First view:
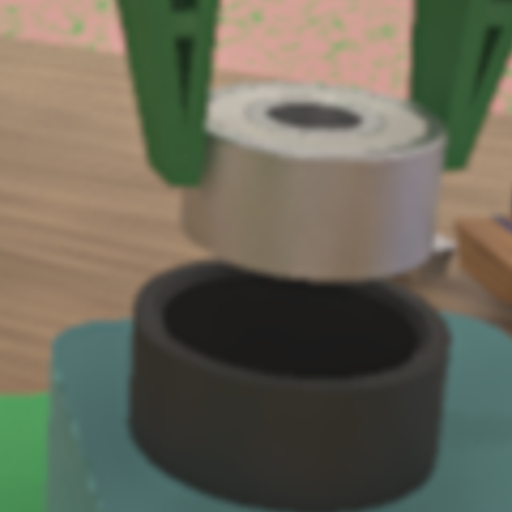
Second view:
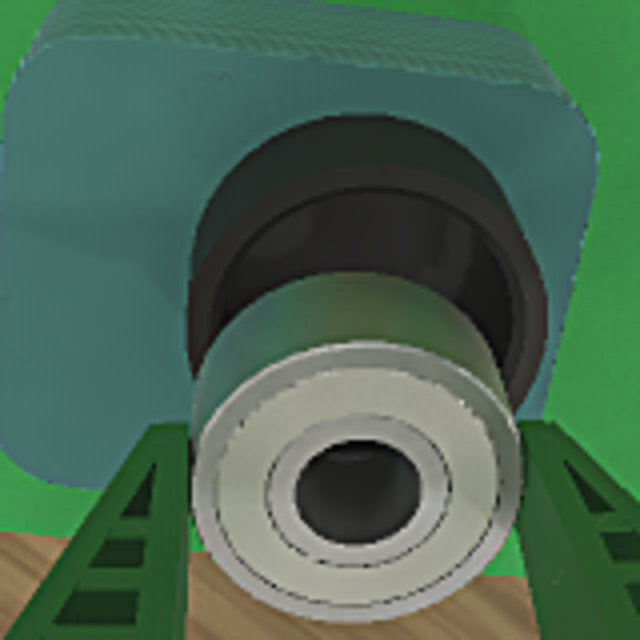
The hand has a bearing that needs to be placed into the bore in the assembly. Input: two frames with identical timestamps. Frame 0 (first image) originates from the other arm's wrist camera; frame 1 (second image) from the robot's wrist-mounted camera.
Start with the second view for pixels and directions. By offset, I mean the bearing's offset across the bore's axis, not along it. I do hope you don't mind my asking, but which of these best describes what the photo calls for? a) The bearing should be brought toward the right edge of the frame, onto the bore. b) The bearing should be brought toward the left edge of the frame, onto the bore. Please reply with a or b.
a

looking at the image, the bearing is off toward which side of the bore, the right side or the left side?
the left side

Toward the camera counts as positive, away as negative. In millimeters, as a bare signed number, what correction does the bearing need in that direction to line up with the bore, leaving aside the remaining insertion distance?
2.7

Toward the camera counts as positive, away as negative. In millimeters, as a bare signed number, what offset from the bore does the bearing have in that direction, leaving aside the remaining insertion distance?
-2.7

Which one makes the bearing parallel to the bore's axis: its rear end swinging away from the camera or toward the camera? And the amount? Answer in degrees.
0°

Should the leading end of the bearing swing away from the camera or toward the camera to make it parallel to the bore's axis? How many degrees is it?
0°
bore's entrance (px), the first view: (289, 315)
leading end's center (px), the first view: (304, 229)
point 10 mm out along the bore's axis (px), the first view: (296, 234)
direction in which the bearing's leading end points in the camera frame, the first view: [-0.02, 0.96, 0.27]
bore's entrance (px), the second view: (368, 335)
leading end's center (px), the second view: (347, 411)
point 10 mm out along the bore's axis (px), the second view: (377, 386)
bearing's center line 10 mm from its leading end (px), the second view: (355, 470)
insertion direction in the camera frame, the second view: [0.00, -0.43, 0.90]
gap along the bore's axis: 0.0091 m
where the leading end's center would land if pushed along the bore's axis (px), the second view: (341, 364)
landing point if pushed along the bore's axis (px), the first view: (298, 302)
